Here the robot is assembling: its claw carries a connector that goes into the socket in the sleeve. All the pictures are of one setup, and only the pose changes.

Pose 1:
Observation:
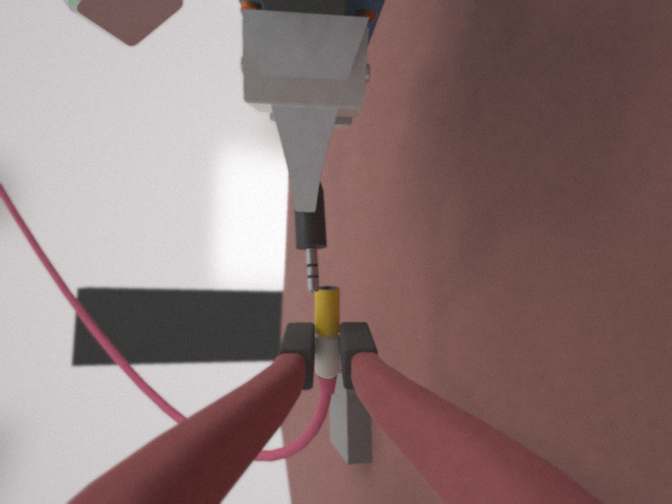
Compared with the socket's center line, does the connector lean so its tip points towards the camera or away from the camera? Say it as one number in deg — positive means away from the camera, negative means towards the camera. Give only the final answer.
-13.7
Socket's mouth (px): [327, 287]
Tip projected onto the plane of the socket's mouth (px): [314, 293]
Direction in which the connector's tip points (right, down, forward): [0.07, 0.99, -0.15]

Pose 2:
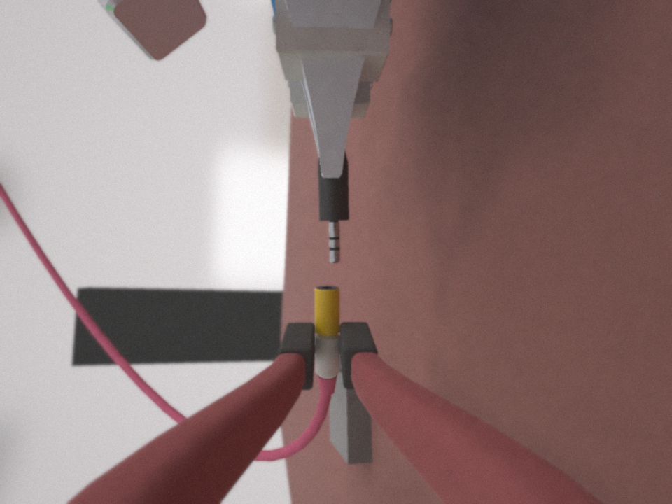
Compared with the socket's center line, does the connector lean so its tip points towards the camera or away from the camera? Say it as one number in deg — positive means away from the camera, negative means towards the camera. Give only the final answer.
1.4
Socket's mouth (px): [327, 287]
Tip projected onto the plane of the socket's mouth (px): [335, 288]
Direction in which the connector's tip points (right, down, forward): [0.02, 0.99, 0.11]

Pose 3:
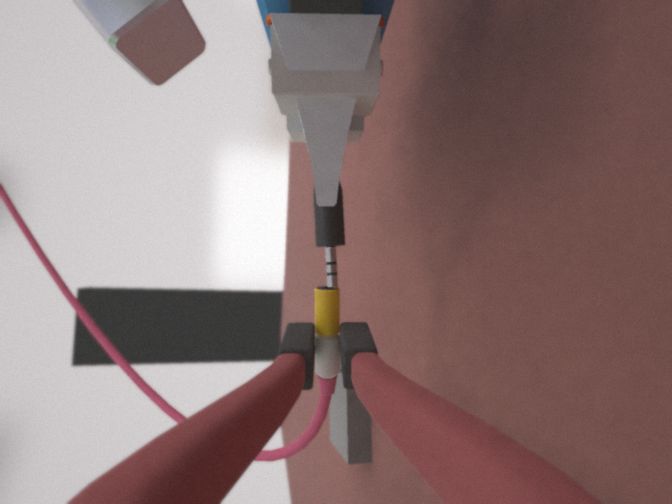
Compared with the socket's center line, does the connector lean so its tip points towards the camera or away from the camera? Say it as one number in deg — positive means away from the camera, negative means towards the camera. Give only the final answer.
-7.3
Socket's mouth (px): [327, 287]
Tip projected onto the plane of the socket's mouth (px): [332, 288]
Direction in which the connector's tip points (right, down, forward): [0.05, 1.00, -0.04]

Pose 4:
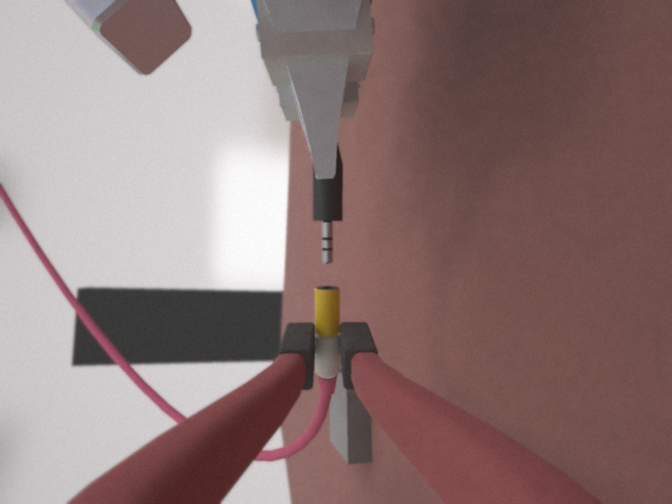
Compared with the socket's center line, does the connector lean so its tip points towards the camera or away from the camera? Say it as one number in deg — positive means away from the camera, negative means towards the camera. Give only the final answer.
0.1
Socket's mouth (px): [327, 287]
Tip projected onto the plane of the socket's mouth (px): [327, 288]
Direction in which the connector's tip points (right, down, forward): [0.00, 1.00, 0.09]

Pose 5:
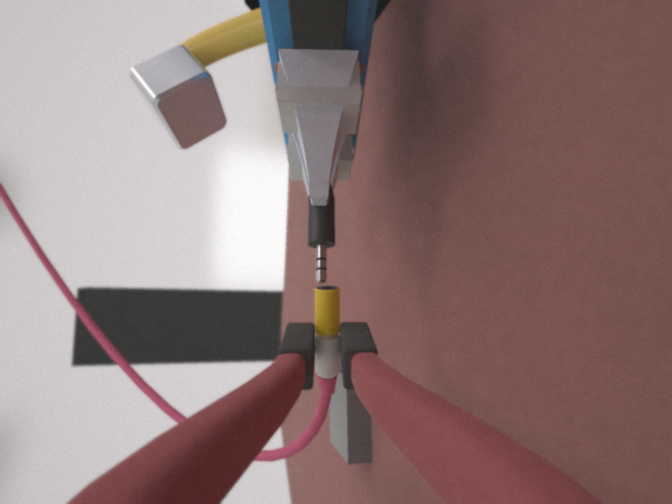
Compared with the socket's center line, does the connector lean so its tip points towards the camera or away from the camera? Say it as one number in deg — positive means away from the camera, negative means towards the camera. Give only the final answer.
-22.4
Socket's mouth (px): [327, 287]
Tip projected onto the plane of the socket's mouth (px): [321, 285]
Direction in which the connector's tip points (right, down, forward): [0.01, 0.95, -0.30]

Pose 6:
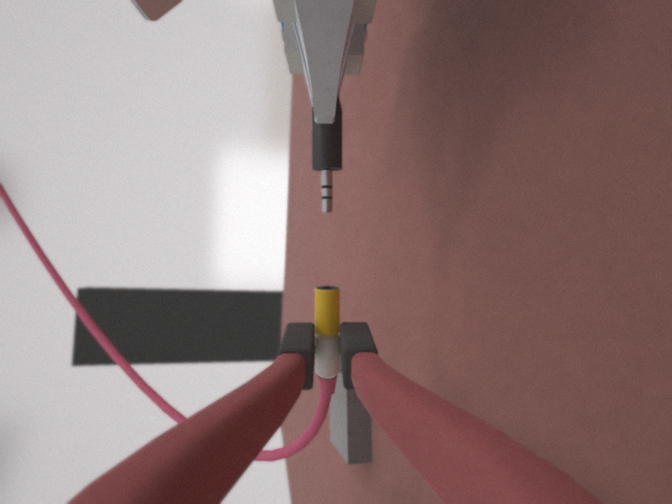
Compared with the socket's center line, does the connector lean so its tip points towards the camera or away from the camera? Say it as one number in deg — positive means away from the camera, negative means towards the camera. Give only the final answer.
0.0
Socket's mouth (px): [327, 287]
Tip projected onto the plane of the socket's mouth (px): [327, 287]
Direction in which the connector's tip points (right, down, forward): [0.00, 1.00, 0.09]

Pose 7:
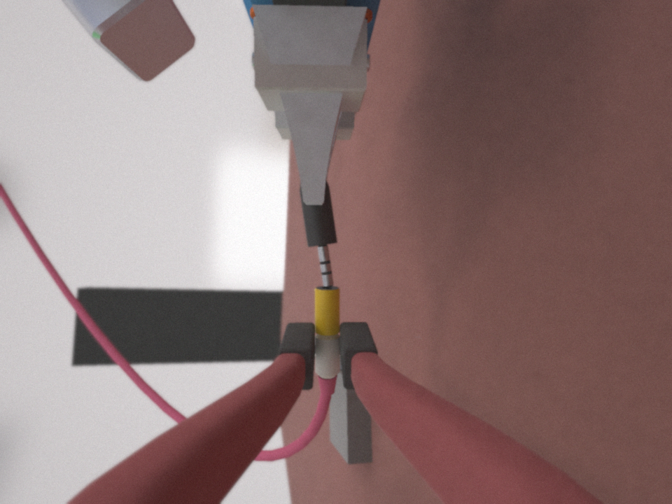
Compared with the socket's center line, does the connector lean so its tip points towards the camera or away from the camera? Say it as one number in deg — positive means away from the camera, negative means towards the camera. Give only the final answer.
-2.0
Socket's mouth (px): [327, 287]
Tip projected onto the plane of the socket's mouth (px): [328, 288]
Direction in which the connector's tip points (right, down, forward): [0.14, 0.99, 0.06]

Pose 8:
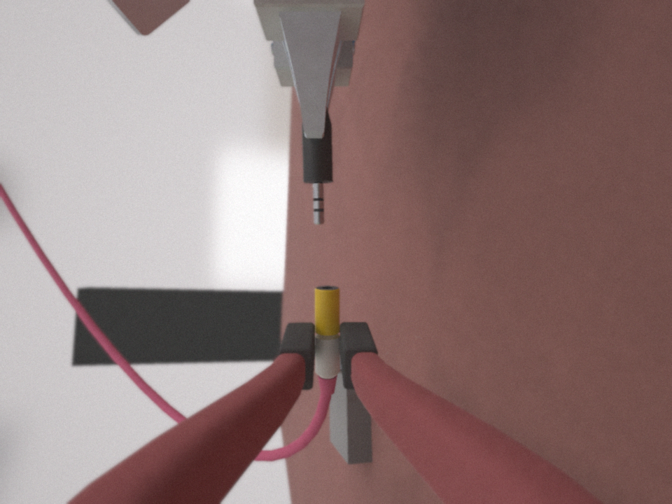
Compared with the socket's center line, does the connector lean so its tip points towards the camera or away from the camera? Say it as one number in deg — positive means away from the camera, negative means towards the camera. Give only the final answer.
0.3
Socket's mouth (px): [327, 287]
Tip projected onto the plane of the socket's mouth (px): [319, 286]
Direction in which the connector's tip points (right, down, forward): [0.02, 1.00, 0.09]
